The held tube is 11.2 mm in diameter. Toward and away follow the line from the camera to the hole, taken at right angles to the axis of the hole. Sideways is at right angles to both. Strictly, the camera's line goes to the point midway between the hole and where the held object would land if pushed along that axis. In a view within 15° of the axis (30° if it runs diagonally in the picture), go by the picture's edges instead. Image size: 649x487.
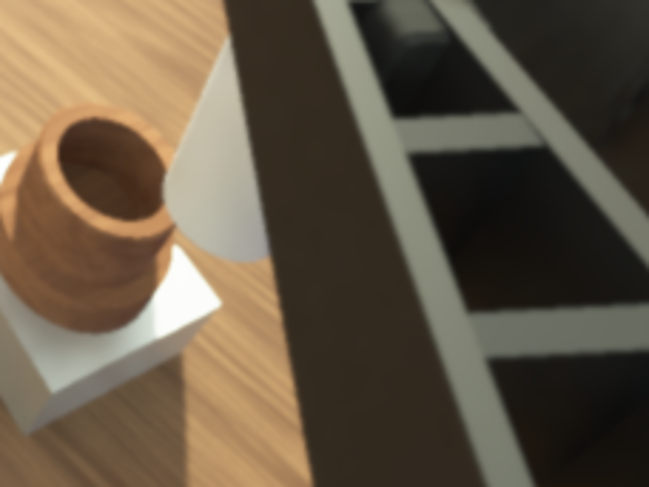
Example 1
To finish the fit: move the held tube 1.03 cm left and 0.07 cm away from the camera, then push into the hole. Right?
Not yet. Tilt the held tube's rear end 4° right, pivoting on its tip. Then make that move, and guide it straight in.
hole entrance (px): (112, 167)
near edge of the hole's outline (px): (86, 205)
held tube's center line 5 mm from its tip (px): (234, 182)
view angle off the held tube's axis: 35°
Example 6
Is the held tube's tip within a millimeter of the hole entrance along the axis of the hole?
no
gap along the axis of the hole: 0.73 cm
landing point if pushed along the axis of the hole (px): (199, 238)
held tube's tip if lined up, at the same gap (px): (130, 135)
